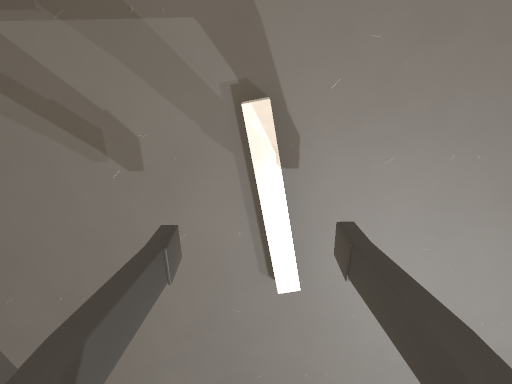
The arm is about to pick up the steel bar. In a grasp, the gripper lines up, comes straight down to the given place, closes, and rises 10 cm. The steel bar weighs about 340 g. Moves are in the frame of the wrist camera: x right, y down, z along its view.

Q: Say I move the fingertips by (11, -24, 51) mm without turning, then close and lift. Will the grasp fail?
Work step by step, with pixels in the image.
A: Open fingertips: (212, 198) and (332, 196)
Their height above the table: 3 mm
Way in: clear.
The fingers overlap it by 13 mm from their tips.
Width at the pads: 21 mm
Once gripped, the pads press on it head-on.
Weight: about 340 g
Center of mass: (273, 204), 3 mm horizontally from the middle of where it's gripped
The pads can hold that.
Answer: No
